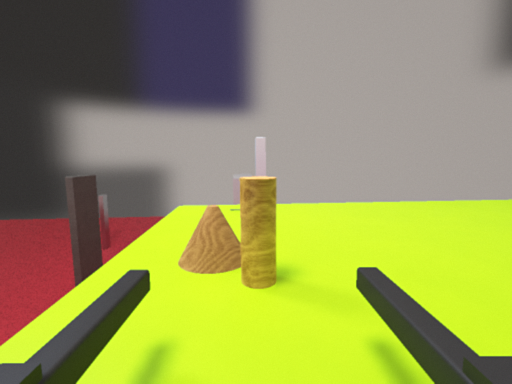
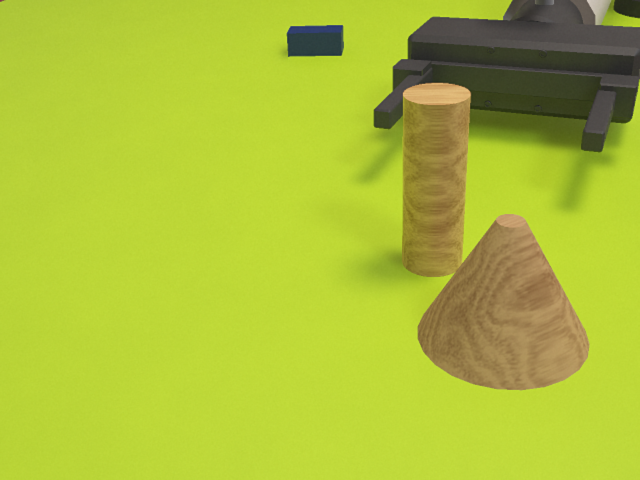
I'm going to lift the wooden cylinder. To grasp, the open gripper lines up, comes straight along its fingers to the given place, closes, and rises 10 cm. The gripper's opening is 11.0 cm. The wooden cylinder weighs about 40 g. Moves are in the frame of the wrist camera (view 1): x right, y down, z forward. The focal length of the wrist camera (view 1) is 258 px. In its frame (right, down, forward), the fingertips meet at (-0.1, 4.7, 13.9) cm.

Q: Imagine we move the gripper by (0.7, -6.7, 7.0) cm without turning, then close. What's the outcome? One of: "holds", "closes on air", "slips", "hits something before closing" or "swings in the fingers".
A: closes on air

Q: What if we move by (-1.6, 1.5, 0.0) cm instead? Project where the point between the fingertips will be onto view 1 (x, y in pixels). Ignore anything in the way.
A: (223, 305)

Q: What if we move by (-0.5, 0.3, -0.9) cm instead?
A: (243, 289)

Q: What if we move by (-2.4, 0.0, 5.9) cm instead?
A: (223, 252)

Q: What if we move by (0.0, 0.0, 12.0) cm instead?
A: (254, 238)

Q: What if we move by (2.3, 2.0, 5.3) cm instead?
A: (285, 281)

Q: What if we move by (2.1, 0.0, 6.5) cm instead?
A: (281, 250)

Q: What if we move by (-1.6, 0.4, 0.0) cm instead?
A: (224, 285)
